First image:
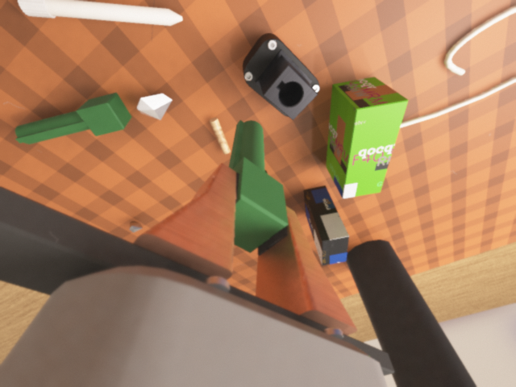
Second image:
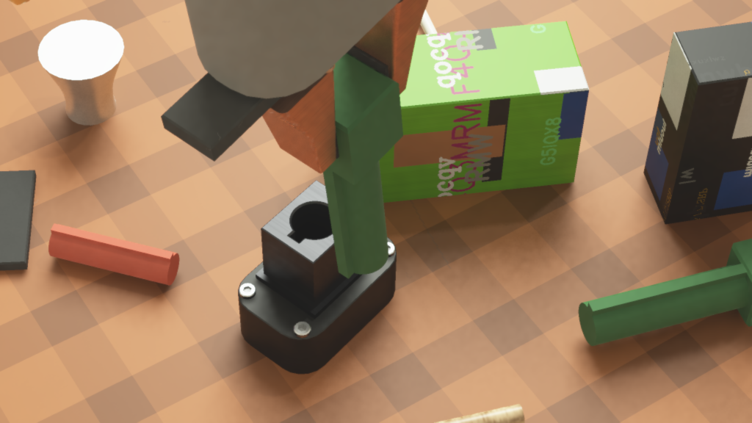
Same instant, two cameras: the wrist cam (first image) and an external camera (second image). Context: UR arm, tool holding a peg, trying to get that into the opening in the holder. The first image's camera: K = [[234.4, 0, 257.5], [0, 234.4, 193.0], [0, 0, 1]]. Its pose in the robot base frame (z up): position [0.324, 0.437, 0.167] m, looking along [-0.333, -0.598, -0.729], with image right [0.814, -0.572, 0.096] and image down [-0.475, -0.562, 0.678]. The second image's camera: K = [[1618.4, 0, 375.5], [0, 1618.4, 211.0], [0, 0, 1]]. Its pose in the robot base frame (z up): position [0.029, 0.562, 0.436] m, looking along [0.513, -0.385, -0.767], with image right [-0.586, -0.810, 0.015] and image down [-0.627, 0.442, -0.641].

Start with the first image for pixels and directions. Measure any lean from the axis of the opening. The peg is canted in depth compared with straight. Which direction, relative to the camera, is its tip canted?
Away from the camera
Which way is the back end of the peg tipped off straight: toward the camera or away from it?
The back end is tipped toward the camera.
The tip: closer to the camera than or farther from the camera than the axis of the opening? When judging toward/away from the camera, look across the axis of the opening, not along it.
Farther
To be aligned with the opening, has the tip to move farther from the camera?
No
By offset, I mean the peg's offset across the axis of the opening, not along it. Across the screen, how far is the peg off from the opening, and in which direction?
32 mm to the left
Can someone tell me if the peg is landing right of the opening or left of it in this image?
It's landing left of it.
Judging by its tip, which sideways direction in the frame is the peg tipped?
Right
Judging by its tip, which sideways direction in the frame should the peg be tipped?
Left
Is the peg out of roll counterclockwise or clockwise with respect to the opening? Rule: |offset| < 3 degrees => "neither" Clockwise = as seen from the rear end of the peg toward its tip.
neither
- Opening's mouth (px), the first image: [291, 94]
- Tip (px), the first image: [251, 132]
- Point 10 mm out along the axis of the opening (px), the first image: [294, 100]
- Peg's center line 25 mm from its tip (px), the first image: [250, 150]
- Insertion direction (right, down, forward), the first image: [-0.10, -0.68, 0.73]
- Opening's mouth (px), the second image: [314, 220]
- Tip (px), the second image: [364, 253]
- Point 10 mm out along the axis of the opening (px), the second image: [314, 201]
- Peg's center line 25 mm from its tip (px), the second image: [358, 209]
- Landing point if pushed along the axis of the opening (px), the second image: [363, 286]
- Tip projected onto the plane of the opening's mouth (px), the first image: [249, 120]
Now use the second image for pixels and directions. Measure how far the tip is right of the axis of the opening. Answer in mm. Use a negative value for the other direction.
16
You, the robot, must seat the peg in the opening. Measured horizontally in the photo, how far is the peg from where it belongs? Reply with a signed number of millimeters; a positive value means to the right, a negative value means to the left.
+16 mm
